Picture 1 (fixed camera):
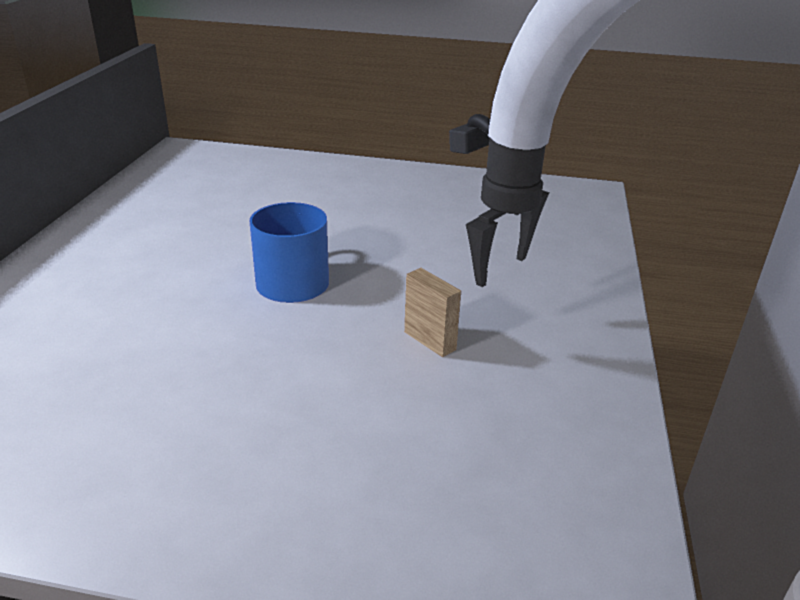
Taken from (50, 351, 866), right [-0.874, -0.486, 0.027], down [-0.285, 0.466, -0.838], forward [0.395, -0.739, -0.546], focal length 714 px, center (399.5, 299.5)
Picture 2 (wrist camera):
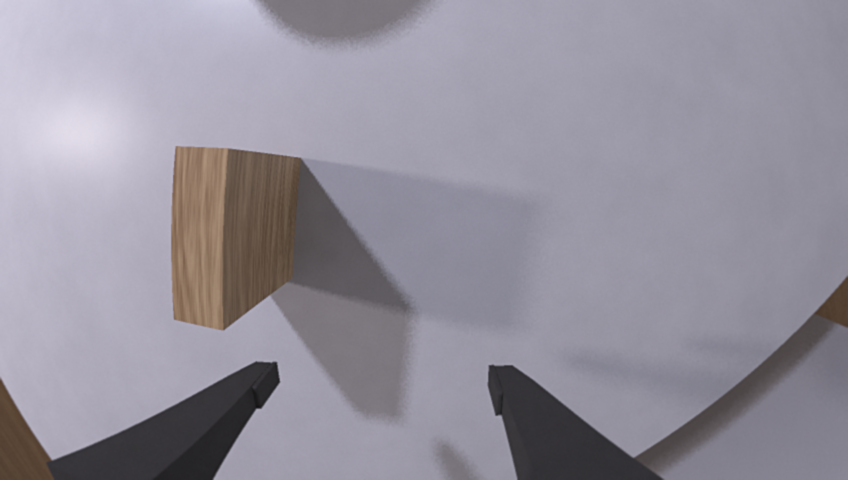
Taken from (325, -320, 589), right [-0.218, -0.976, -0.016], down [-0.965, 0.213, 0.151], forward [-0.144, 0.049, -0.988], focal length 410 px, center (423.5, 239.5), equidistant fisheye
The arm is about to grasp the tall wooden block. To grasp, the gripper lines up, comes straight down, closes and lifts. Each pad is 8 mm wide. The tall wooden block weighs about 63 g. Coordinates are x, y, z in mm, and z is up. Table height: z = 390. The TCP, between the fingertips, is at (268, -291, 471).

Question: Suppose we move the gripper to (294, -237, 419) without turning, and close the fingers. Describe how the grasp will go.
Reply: It's held firmly, and lifts cleanly.

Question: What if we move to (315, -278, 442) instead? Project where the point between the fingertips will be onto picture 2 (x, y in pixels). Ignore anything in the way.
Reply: (326, 232)

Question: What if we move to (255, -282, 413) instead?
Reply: (383, 345)

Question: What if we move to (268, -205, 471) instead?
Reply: (172, 399)

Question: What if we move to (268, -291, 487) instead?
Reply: (376, 400)

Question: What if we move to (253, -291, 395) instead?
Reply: (405, 331)

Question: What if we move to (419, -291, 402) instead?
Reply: (329, 7)

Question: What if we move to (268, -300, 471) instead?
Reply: (408, 371)
